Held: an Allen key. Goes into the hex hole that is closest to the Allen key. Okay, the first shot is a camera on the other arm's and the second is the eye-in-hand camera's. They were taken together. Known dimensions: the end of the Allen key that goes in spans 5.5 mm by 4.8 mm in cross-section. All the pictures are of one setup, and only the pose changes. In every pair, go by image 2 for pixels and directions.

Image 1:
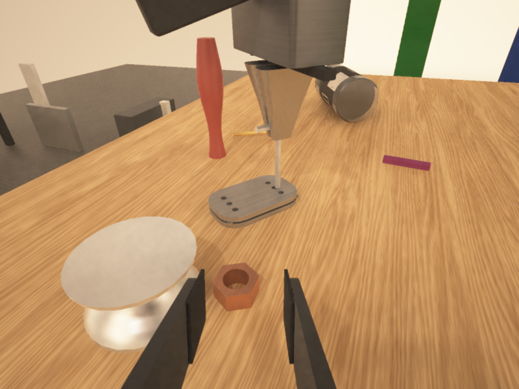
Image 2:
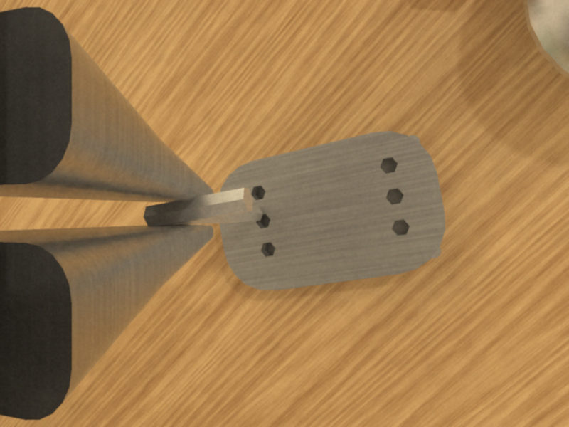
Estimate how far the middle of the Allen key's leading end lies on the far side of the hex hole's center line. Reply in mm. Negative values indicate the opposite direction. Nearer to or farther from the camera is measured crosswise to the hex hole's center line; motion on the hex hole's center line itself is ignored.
2.1

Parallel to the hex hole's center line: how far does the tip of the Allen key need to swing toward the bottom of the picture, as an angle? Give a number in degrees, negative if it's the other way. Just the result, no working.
0

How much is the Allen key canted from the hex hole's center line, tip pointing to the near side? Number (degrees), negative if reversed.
0

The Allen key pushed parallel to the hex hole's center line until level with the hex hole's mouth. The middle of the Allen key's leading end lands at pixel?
(257, 214)

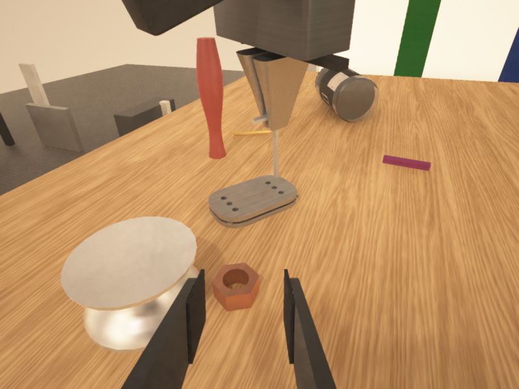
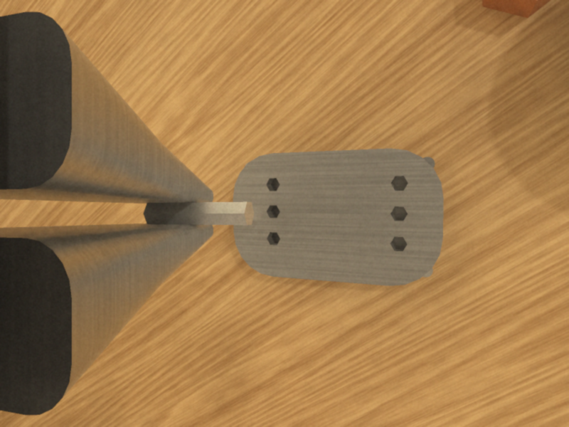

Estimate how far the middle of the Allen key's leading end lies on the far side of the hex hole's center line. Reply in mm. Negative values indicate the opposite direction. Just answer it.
2.0

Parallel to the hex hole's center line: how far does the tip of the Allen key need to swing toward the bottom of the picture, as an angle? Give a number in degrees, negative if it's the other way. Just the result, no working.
-3

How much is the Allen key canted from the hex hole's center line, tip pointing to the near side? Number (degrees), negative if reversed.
-5

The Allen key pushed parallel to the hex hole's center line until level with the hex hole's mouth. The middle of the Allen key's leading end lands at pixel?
(268, 211)
